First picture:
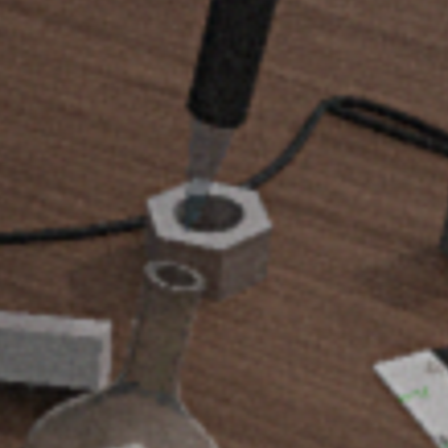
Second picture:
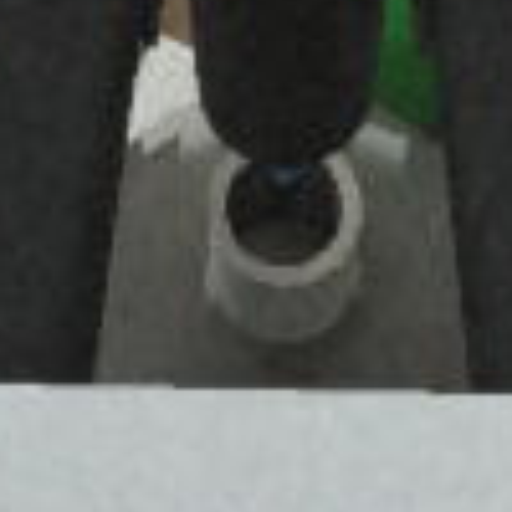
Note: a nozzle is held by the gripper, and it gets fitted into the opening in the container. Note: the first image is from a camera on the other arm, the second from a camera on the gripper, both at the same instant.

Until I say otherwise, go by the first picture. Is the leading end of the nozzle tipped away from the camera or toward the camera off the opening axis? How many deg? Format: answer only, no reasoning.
0°
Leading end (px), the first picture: (186, 231)
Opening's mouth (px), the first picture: (175, 276)
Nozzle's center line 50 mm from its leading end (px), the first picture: (243, 1)
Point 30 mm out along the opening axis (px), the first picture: (206, 151)
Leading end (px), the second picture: (284, 172)
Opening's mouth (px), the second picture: (284, 206)
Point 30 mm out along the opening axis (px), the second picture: (285, 112)
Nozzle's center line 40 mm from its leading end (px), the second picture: (286, 24)
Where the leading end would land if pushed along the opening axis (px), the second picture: (284, 205)
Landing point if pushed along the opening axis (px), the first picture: (175, 276)
